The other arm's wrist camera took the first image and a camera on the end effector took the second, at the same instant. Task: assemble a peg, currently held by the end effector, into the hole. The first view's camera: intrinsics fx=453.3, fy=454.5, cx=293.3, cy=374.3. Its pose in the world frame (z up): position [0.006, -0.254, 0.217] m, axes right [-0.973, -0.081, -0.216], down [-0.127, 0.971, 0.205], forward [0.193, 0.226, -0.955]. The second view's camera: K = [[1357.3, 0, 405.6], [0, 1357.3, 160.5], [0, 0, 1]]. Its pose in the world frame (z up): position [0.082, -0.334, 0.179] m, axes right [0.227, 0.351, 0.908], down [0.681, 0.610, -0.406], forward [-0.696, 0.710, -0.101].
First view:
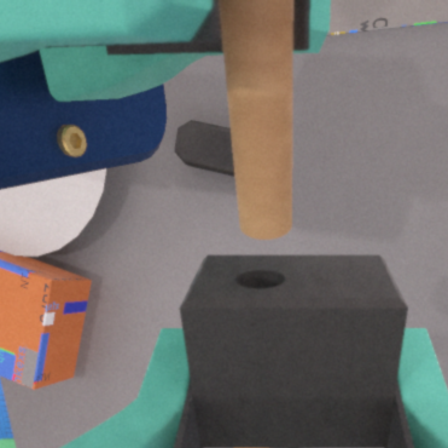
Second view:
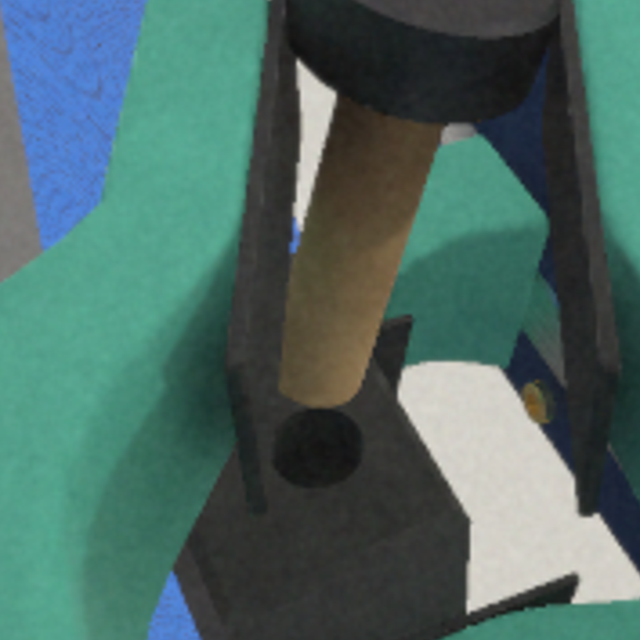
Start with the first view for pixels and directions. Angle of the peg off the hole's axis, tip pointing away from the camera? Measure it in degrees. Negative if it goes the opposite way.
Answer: 16
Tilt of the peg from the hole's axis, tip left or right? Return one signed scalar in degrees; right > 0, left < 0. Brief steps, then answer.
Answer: Tip at (266, 224)
20 mm back along its center line: (257, 37)
If it were straight, that would be at (259, 31)
The difference has a component of 2.6 px left
At about 9.92 px/mm, that's 2.6 / 9.92 = 0.3 mm
Its rear end leans asin(0.3 / 20) = 1° that way, so its tip points right
=> 1
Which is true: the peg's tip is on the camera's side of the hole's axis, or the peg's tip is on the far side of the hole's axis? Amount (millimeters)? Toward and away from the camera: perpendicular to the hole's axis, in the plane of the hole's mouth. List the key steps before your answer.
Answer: The first view: tip at (266, 224), hole at (260, 278)
The second view: tip at (314, 370), hole at (317, 447)
Let g be the gap along the axis, d the offset away from the first view's camera, and s the offset to the right in the first view
s ≈ 1.0 mm
In the first view it looks 6.8 mm out along the axis: 0.93 g + 0.36 d = 6.8
In the second view it looks 0.3 mm across the axis (right is positive): -0.92 d - 0.39 s = 0.3
Solving: g = 7.6 mm, d = -0.7 mm
=> camera's side, 0.7 mm
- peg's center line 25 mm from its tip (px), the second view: (399, 82)
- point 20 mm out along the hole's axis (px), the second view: (299, 268)
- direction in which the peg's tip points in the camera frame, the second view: [-0.24, 0.78, 0.58]
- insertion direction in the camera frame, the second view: [0.01, 0.71, 0.70]
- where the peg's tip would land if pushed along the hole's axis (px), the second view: (320, 432)
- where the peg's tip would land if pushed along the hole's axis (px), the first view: (267, 280)
